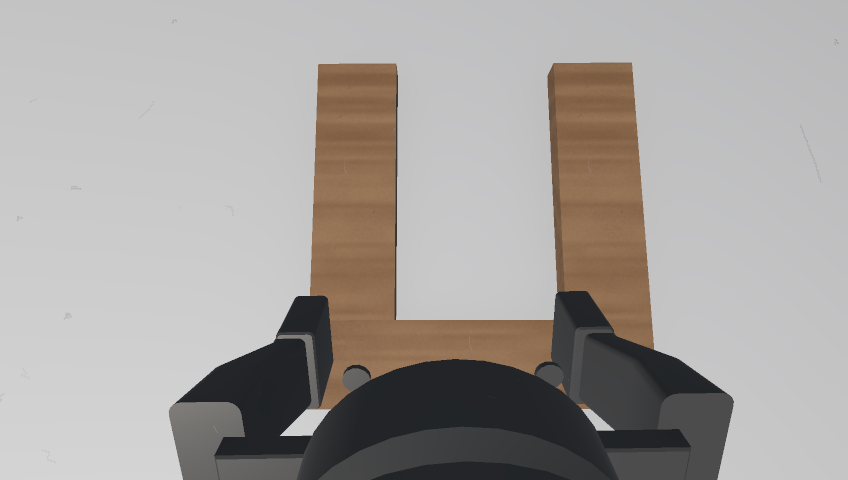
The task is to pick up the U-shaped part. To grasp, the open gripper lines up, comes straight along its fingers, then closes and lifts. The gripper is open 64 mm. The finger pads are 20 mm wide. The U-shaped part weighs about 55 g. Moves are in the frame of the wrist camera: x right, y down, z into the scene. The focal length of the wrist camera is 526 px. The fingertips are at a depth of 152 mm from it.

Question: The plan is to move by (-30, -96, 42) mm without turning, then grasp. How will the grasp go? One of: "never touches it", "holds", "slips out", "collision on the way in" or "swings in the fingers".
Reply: holds
